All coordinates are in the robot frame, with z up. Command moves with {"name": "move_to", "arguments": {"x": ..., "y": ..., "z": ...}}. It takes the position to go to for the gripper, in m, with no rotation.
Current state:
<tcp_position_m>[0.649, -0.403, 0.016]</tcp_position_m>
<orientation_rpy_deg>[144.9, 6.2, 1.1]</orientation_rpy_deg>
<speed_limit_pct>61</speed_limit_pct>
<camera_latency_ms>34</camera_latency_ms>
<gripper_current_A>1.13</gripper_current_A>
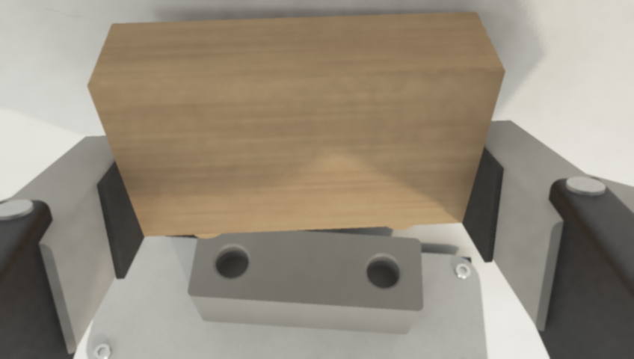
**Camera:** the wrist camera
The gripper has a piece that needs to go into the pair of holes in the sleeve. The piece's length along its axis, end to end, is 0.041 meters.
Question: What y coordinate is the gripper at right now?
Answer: -0.403 m
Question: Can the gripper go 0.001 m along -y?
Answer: {"name": "move_to", "arguments": {"x": 0.649, "y": -0.404, "z": 0.016}}
